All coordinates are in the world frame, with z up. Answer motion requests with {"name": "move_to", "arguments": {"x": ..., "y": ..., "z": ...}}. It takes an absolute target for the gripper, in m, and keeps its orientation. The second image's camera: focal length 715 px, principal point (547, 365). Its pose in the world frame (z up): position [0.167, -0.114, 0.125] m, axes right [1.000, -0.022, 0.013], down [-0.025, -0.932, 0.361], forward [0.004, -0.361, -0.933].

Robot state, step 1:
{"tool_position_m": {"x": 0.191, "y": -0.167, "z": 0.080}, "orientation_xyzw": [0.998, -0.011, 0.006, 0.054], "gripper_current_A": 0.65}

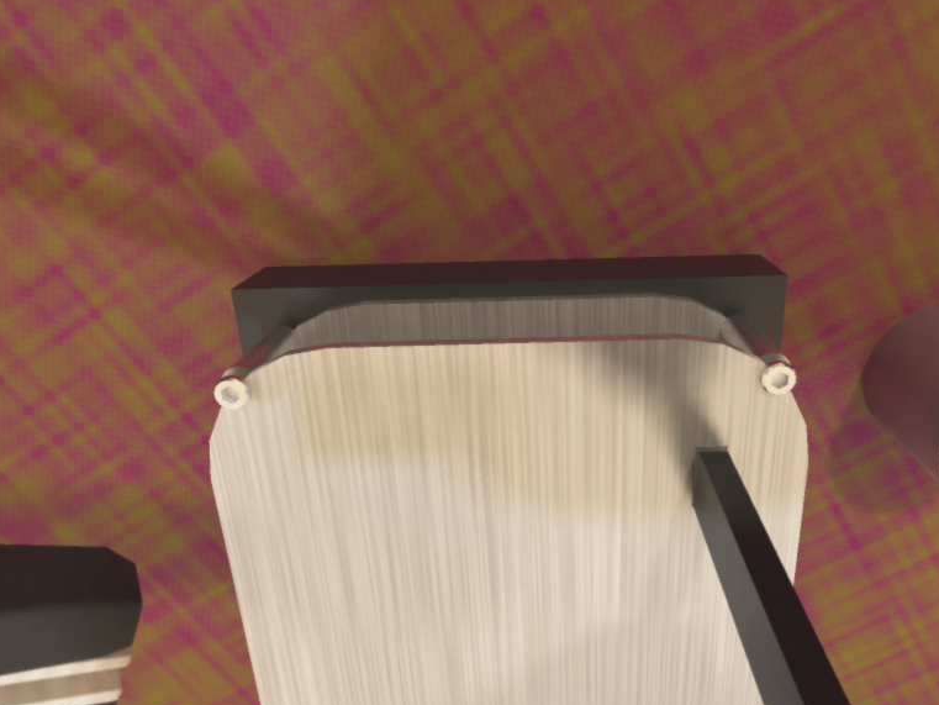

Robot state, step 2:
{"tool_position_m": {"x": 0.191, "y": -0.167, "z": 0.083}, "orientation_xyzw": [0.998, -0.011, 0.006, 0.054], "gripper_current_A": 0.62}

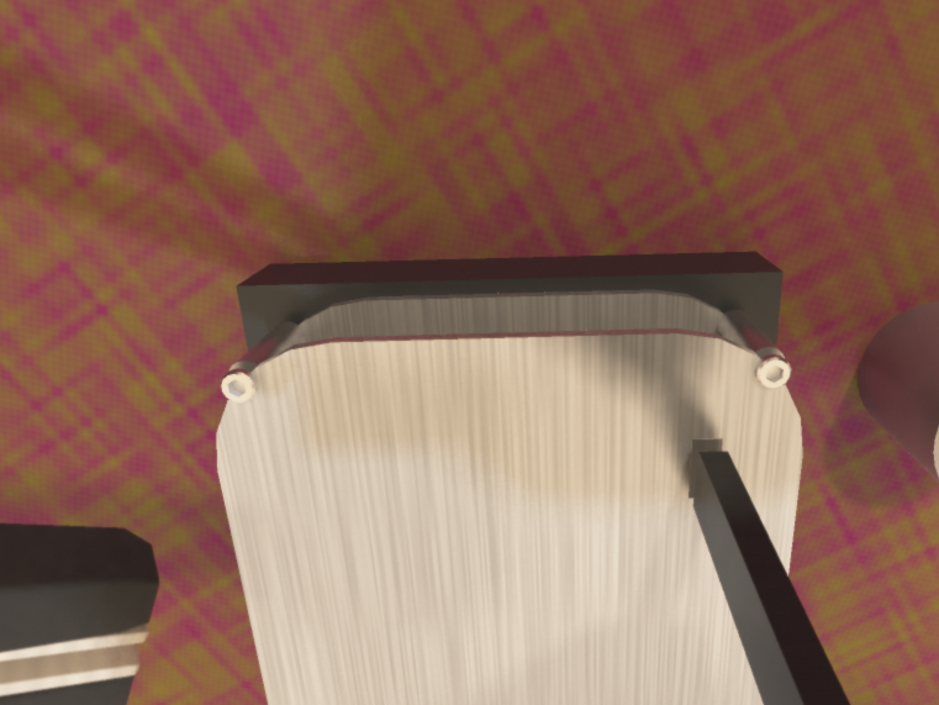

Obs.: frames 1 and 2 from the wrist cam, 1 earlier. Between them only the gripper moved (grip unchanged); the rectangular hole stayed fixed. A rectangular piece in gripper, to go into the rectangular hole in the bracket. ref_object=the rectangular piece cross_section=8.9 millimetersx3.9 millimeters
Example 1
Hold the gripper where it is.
{"name": "move_to", "arguments": {"x": 0.191, "y": -0.167, "z": 0.083}}
